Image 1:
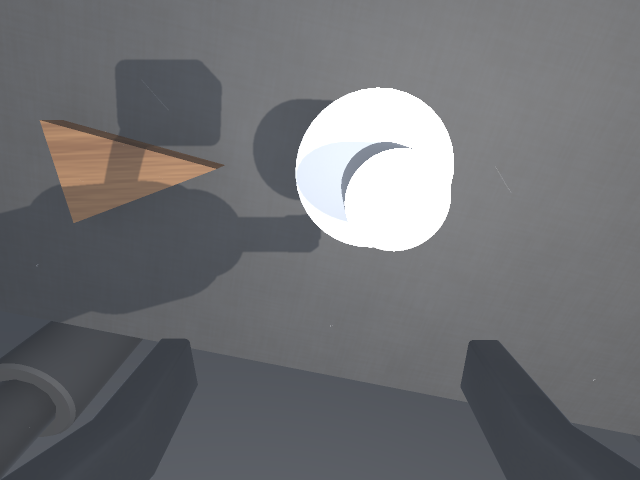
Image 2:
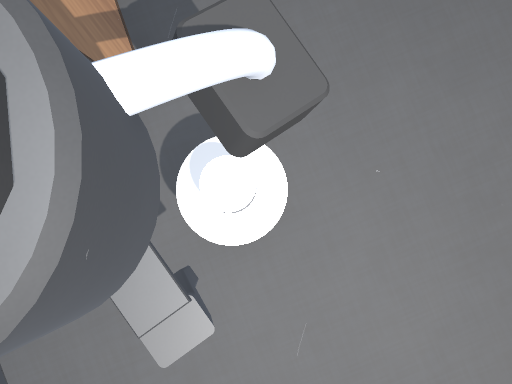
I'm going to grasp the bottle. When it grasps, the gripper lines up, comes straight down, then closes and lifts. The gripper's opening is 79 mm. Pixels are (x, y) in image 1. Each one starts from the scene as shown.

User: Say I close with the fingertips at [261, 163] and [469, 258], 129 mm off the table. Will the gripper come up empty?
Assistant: No.

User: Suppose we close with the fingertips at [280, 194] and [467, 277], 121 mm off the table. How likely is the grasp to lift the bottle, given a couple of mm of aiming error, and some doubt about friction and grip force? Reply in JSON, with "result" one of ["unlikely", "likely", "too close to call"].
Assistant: {"result": "unlikely"}

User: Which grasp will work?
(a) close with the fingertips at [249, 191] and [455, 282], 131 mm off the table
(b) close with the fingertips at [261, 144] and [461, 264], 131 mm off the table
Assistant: (b)

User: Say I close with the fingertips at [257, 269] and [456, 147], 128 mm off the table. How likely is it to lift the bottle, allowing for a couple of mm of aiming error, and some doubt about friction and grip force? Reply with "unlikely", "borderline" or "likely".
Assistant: likely

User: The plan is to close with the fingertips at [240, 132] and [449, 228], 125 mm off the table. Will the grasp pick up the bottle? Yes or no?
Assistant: Yes

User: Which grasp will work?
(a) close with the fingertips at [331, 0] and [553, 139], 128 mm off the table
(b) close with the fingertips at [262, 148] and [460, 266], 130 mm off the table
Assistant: (b)

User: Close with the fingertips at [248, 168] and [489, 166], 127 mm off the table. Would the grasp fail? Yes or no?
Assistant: No
